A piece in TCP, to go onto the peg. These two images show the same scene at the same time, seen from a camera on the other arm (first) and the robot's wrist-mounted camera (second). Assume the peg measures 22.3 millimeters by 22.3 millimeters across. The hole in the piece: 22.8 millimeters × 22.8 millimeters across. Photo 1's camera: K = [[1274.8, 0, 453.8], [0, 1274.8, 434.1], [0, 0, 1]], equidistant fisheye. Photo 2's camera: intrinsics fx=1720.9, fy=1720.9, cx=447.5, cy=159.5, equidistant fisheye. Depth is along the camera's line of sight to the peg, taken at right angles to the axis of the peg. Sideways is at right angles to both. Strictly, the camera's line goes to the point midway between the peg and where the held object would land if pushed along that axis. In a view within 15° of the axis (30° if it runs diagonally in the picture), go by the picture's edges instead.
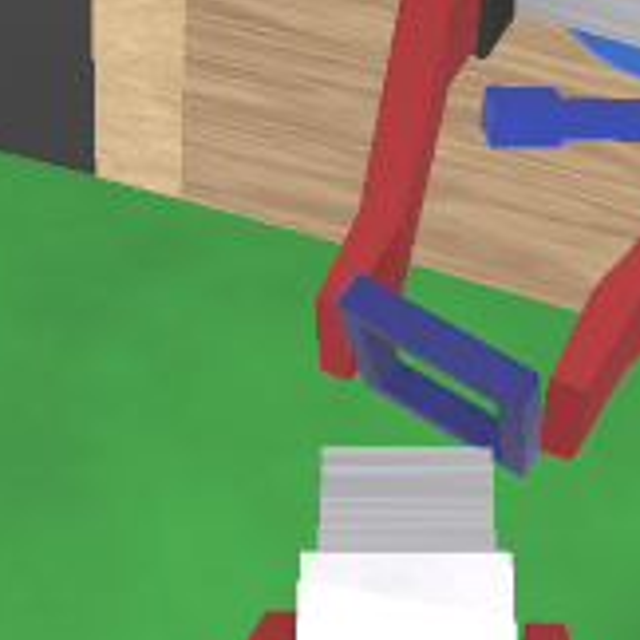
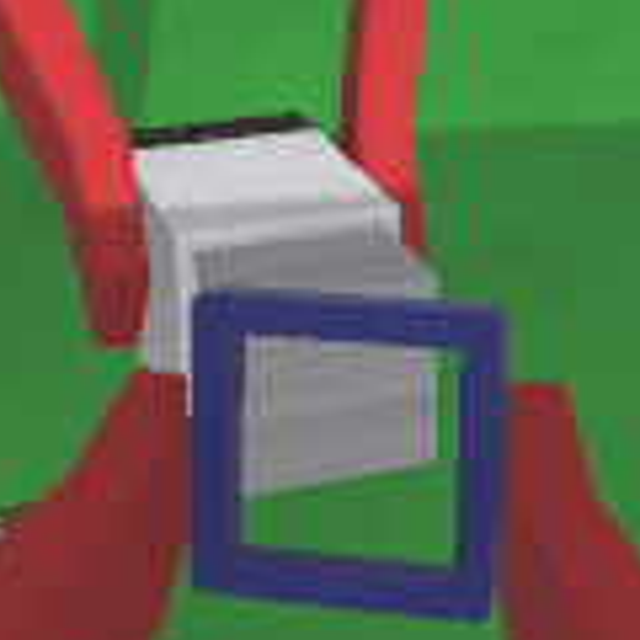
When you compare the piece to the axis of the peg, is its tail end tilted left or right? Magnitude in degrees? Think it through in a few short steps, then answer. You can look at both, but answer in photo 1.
Leading end at (433, 395)
10 mm back along its center line: (471, 341)
If it were straight, that would be at (433, 339)
The difference has a component of 37.3 px right
At about 6.76 px/mm, that's 37.3 / 6.76 = 5.5 mm
Its tail end leans asin(5.5 / 10) = 33° that way, so its leading end points left
So: Right, 33°
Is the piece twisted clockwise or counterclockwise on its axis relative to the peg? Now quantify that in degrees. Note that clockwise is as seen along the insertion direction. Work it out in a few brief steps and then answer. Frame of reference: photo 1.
Across its leading end, its midline runs from (349, 345) to (522, 446)
Matched to the peg, that would run from (348, 344) to (522, 448)
So it's rolled about 3° clockwise
So: Clockwise, 3°
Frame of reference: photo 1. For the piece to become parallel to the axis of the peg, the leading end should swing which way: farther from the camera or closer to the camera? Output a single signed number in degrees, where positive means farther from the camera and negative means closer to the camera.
-16
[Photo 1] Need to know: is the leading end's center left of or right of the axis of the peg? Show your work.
Leading end at (433, 395), peg at (407, 489)
Gap along the axis ≈ 15.1 mm
Pushed straight on, it lands at (433, 485)
Its miss has a component of 25.8 px right
Scale that way ≈ 7.22 px/mm
Offset = 25.8 / 7.22 = 3.6 mm
So: Right
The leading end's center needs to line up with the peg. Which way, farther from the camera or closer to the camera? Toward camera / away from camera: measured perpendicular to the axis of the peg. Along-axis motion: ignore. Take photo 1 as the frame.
Farther
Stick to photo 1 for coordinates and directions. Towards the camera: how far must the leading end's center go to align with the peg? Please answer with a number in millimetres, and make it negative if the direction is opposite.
-1.3
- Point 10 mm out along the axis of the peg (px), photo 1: (408, 429)
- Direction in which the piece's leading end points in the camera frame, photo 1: [-0.55, 0.80, -0.25]
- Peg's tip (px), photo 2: (339, 387)
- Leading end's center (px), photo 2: (354, 445)
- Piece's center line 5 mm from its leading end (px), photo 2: (340, 458)
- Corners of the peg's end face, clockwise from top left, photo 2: (233, 306), (437, 276), (436, 461), (243, 496)
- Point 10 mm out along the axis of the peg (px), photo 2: (371, 428)
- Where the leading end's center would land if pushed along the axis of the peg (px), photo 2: (306, 382)
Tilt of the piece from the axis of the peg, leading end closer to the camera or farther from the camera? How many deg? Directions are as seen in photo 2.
Farther, 31°
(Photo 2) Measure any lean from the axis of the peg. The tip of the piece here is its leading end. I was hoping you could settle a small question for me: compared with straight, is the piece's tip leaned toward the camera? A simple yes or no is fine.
No
